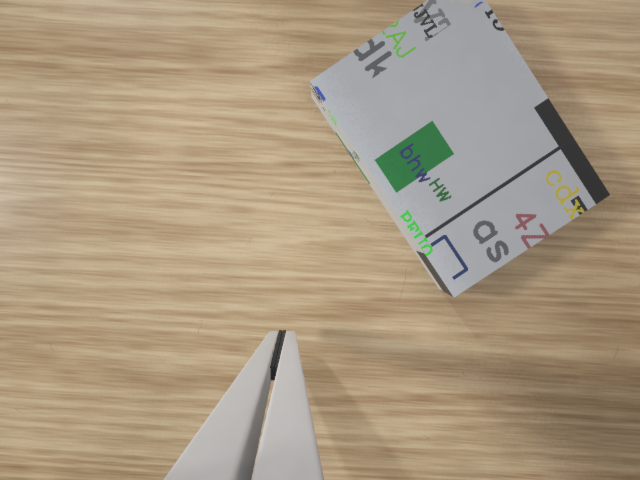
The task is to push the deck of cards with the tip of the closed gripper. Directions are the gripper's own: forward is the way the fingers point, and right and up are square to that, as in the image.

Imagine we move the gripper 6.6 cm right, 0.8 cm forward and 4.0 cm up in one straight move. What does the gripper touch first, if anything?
The deck of cards
